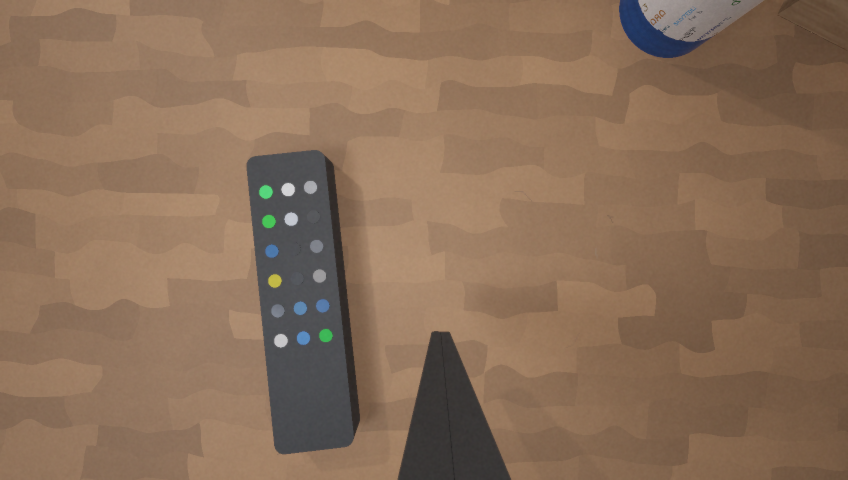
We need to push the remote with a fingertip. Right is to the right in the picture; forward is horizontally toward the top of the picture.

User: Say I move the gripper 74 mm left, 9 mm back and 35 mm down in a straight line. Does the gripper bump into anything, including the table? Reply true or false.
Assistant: true
